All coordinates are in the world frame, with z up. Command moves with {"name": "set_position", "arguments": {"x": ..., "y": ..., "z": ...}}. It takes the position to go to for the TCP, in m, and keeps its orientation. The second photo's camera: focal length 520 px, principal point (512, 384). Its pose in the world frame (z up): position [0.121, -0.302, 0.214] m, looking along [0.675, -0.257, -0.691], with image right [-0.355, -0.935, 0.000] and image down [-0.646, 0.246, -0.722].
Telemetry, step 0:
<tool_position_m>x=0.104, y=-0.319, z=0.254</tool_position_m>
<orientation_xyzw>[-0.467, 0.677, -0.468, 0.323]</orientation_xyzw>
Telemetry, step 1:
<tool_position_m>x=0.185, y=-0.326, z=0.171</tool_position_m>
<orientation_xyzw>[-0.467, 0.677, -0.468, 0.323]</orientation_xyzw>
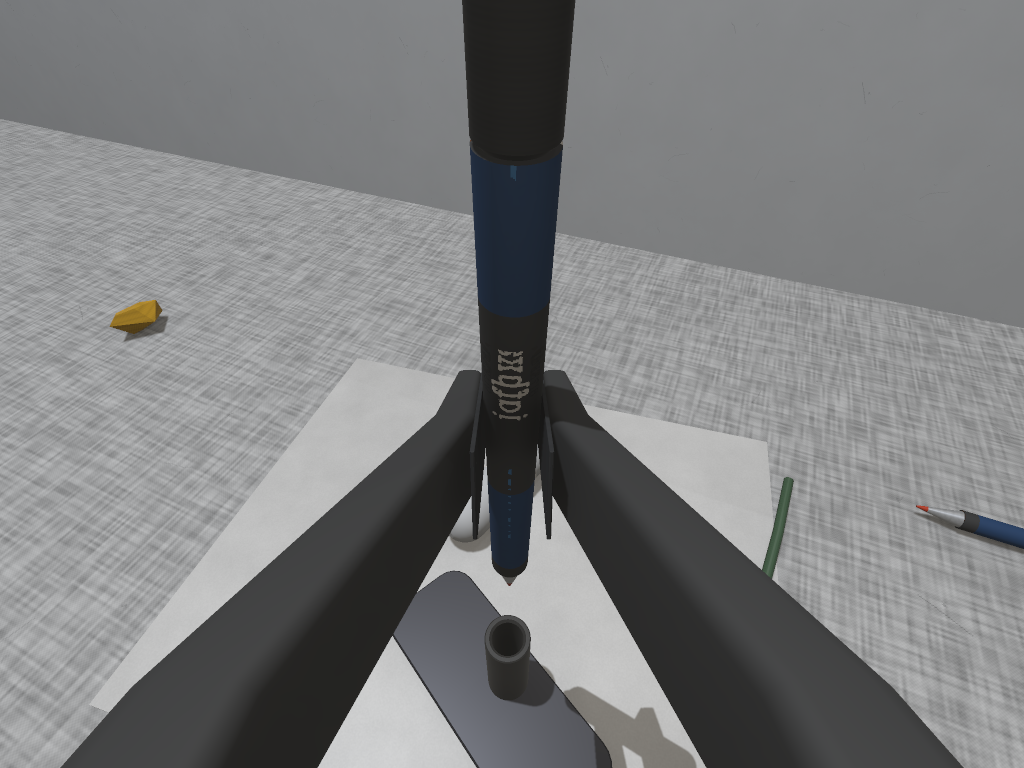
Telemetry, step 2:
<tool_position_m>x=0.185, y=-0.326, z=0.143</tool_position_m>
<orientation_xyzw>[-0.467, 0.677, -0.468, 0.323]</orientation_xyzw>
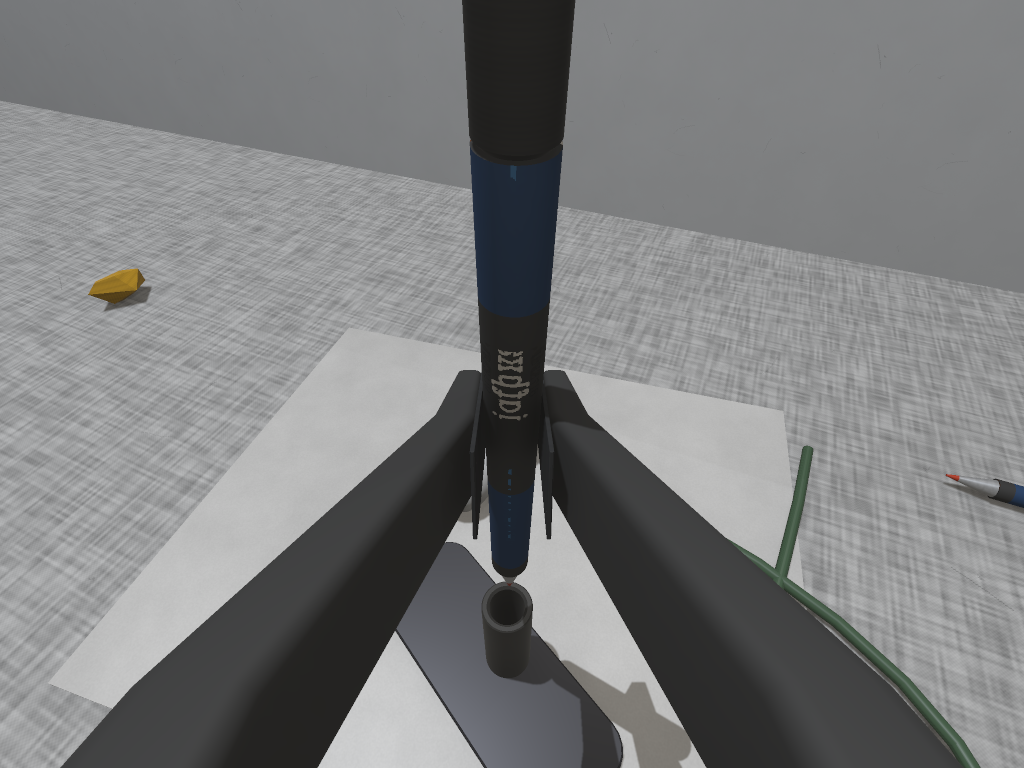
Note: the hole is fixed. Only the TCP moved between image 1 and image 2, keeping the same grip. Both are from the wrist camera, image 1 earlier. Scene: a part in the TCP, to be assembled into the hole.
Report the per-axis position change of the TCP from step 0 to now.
x=0.081, y=-0.007, z=-0.111

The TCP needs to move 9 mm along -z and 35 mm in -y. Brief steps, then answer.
Now at x=0.185, y=-0.326, z=0.143
Move by x=0.000, y=-0.035, z=-0.009
x: 0.185 + 0.000 = 0.185
y: -0.326 - 0.035 = -0.361
z: 0.143 - 0.009 = 0.134
So: {"name": "set_position", "arguments": {"x": 0.185, "y": -0.361, "z": 0.134}}
